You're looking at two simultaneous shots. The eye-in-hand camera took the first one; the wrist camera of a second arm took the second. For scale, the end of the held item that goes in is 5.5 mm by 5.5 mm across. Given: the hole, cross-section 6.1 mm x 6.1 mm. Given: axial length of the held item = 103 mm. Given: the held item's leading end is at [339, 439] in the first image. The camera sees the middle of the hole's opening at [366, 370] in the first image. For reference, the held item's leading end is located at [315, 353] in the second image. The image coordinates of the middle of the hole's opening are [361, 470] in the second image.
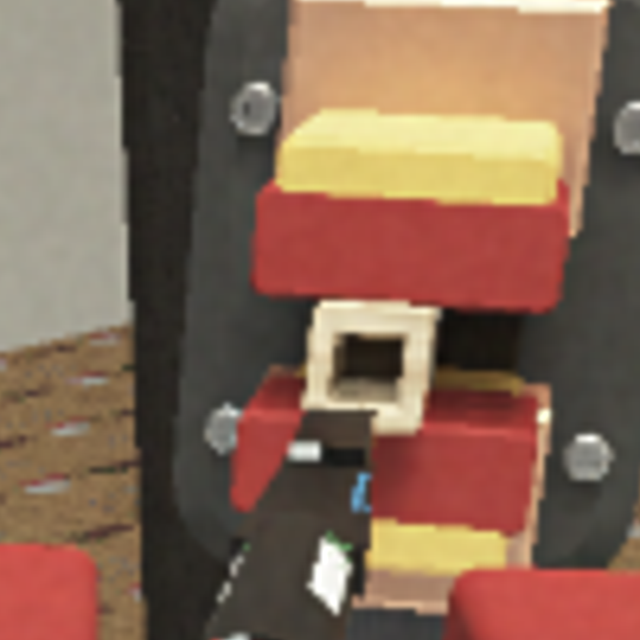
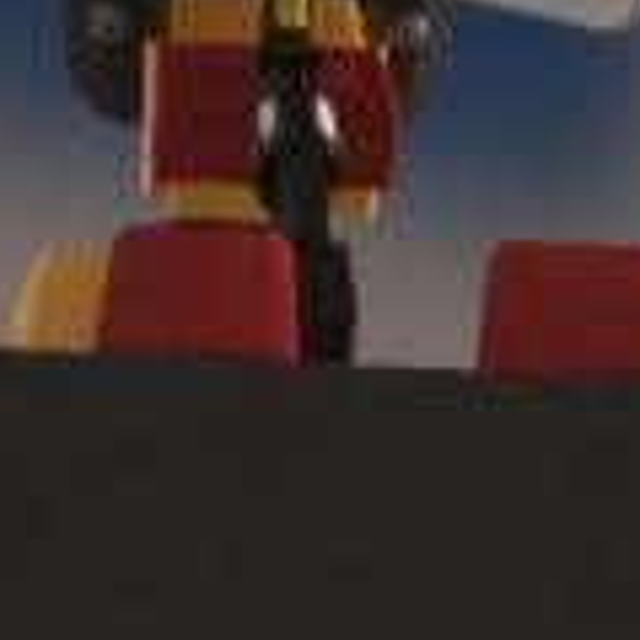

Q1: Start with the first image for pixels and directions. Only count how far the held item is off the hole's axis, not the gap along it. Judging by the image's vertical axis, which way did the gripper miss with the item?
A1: Down
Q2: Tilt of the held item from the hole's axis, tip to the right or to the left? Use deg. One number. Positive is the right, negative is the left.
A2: -1
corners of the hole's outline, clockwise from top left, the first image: [335, 333], [405, 338], [397, 408], [328, 403]
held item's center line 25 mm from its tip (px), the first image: [317, 508]
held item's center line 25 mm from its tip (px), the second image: [304, 242]
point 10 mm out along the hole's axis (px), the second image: [352, 409]
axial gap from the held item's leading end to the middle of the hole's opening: 21 mm
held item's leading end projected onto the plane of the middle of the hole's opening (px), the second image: [327, 476]
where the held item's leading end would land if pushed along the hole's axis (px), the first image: [359, 392]
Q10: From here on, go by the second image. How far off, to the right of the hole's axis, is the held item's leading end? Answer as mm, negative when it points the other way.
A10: -2
